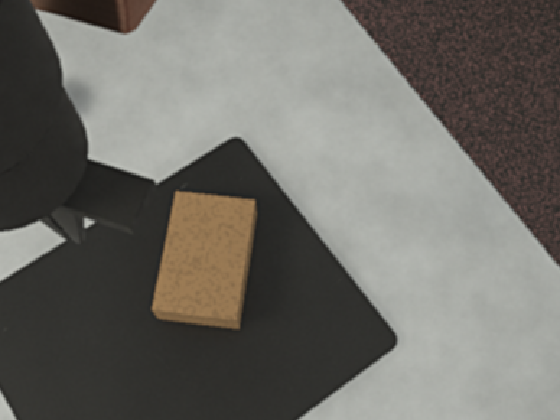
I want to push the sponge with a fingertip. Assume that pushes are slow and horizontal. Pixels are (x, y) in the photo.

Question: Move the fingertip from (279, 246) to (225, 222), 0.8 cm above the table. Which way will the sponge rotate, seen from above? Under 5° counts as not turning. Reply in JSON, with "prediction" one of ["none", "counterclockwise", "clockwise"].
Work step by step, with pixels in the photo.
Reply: In the photo, it goes mostly left.
The center of mass is at (207, 259).
The push's line passes above the center of mass.
Pushing left, above the center of mass, turns it counterclockwise.
Answer: {"prediction": "counterclockwise"}
